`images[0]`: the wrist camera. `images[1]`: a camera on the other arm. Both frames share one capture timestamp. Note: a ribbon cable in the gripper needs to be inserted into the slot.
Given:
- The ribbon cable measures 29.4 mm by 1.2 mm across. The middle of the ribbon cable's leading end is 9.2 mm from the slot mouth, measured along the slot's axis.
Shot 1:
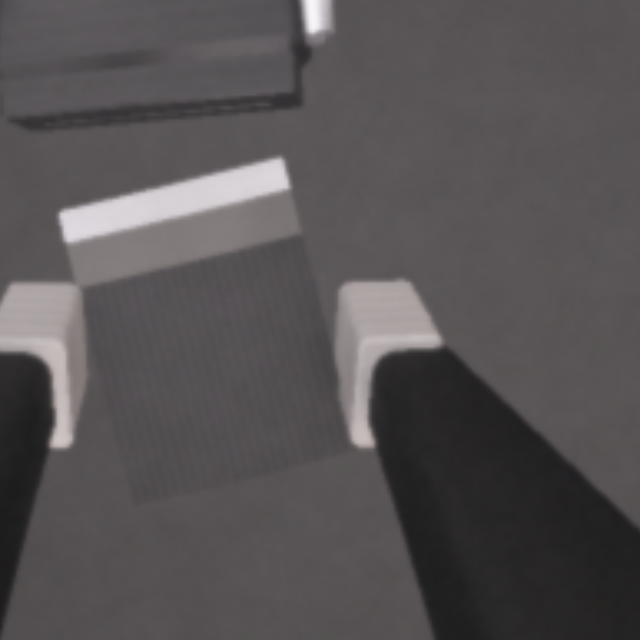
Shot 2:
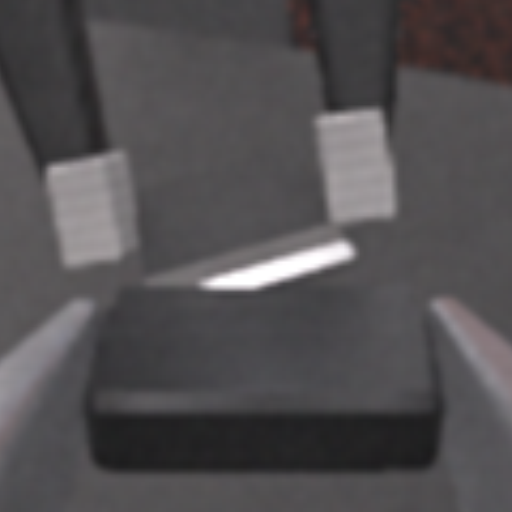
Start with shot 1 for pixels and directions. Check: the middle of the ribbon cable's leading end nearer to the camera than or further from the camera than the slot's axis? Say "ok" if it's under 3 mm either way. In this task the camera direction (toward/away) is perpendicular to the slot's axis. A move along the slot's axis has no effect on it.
ok

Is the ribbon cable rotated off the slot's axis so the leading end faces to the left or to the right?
left

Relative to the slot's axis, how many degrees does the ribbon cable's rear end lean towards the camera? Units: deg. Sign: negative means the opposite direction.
-0.9

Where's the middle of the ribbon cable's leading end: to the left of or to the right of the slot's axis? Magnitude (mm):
2.0 mm right

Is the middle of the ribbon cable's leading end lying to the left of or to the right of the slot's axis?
right

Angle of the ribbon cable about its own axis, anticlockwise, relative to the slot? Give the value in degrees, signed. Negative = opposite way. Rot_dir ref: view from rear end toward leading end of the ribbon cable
-12.4
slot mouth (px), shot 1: (152, 113)
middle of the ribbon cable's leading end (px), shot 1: (170, 186)
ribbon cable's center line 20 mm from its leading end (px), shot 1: (208, 337)
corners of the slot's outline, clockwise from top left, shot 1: (40, 122), (268, 101), (270, 104), (45, 124)
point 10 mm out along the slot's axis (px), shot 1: (155, 191)
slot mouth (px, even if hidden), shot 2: (264, 315)
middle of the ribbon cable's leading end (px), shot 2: (253, 288)
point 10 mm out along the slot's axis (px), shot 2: (264, 271)
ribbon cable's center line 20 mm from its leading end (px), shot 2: (230, 221)
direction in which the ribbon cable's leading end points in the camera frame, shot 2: [0.20, 0.56, -0.81]
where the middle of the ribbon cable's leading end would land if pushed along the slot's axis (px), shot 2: (253, 329)
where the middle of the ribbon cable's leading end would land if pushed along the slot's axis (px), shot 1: (167, 116)

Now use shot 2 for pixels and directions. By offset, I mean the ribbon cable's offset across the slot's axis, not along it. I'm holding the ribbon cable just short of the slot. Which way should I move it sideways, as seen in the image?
Right.

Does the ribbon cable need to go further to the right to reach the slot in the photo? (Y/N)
Y
